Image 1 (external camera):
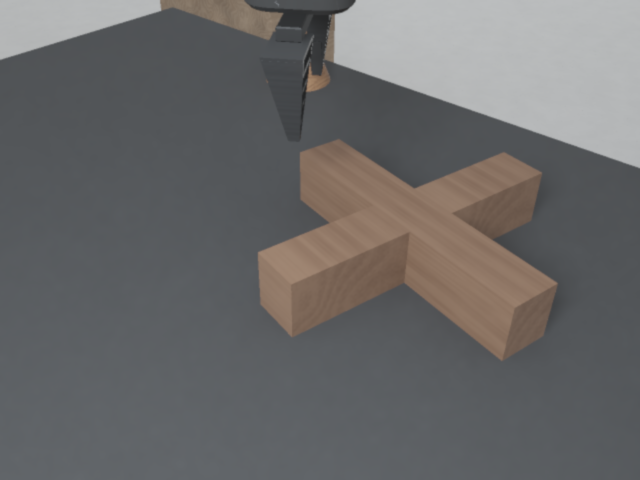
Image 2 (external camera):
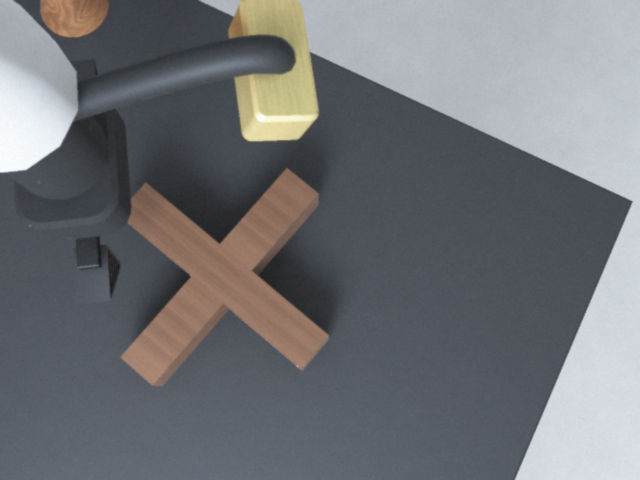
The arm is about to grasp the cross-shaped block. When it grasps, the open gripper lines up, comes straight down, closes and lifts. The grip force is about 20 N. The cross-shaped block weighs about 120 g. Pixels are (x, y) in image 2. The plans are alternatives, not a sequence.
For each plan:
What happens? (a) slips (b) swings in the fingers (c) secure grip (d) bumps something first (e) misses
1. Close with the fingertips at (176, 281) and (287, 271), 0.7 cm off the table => c
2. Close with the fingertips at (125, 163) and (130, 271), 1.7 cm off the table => a
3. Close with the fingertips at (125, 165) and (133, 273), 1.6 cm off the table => a
